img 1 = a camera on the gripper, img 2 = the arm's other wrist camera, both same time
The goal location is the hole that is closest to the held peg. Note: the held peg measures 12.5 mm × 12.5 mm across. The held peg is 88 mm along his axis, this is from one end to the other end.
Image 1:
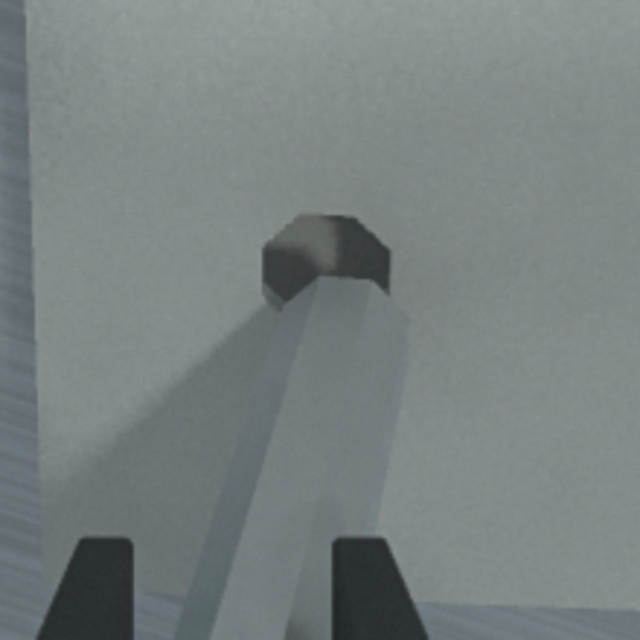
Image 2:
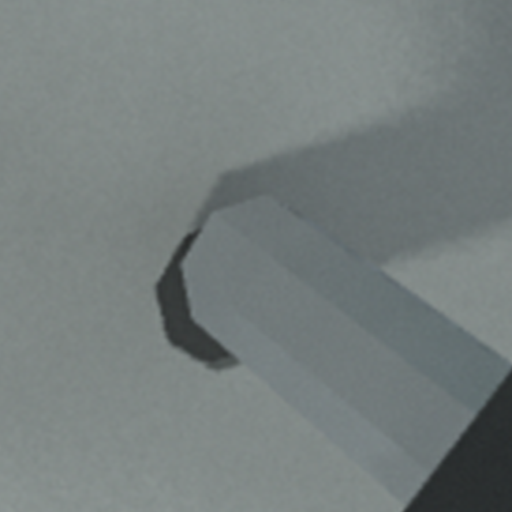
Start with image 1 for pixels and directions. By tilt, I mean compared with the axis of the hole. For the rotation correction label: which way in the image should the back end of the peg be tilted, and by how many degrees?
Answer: Right, 7°

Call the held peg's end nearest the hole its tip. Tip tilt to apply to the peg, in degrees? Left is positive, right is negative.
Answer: +7°

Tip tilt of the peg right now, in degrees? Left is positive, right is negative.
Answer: -7°

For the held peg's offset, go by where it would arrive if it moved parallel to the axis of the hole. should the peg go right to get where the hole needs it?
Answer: no

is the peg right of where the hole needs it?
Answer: yes

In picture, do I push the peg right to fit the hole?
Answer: No

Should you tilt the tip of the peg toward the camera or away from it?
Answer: toward

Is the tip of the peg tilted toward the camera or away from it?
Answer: away

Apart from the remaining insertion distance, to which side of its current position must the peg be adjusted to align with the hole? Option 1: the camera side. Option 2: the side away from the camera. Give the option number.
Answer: 1

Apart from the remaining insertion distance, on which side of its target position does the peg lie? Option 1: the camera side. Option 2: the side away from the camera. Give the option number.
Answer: 2
